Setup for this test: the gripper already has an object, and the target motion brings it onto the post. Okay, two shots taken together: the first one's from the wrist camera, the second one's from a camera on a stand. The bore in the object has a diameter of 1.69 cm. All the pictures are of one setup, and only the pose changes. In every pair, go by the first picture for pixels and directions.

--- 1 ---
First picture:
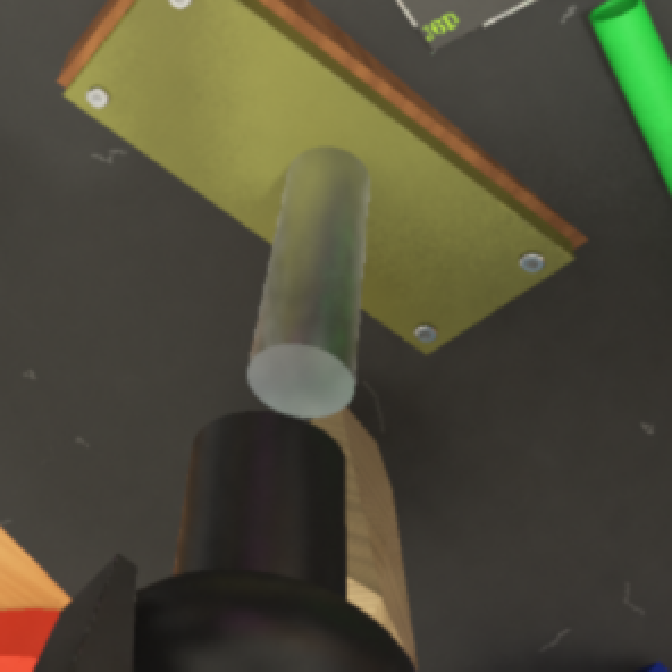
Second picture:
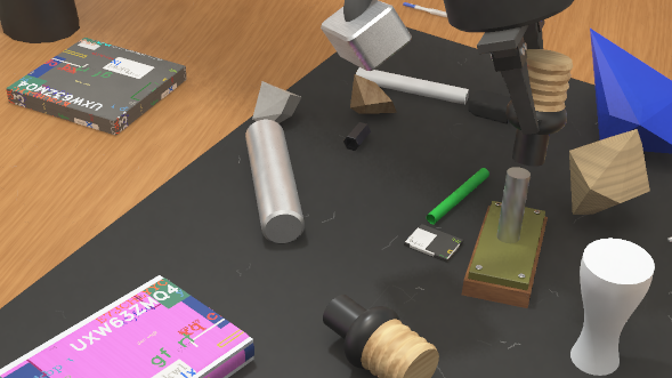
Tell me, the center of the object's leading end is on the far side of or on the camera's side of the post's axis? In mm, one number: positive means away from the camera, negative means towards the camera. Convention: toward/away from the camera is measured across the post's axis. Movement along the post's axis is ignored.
3.7

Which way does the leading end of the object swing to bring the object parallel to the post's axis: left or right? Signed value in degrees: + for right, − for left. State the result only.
4

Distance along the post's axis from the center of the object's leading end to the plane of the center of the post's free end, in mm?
11.0 mm

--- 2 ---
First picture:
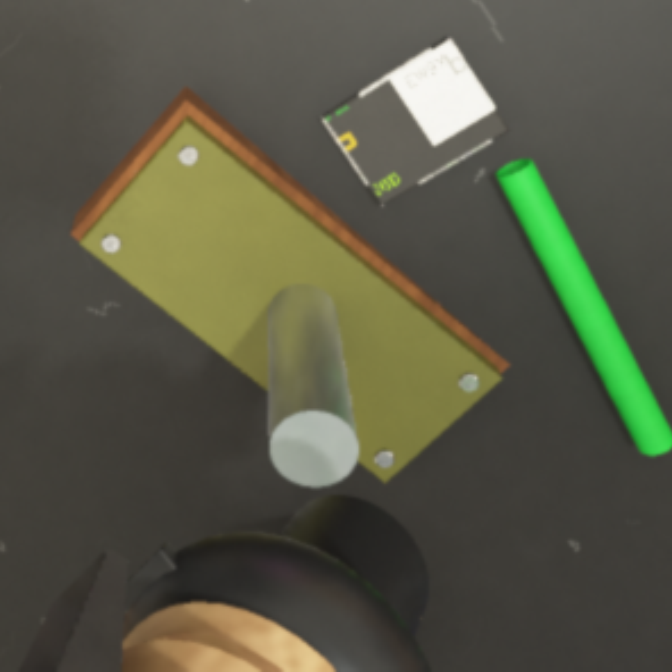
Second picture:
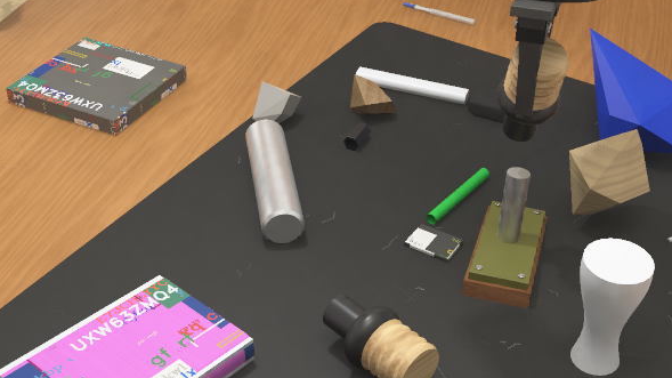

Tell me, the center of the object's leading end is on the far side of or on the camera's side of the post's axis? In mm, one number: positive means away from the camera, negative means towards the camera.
-2.3

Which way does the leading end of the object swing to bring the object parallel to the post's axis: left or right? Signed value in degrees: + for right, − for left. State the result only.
-21

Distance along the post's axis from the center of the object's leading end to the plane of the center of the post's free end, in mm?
30.8 mm
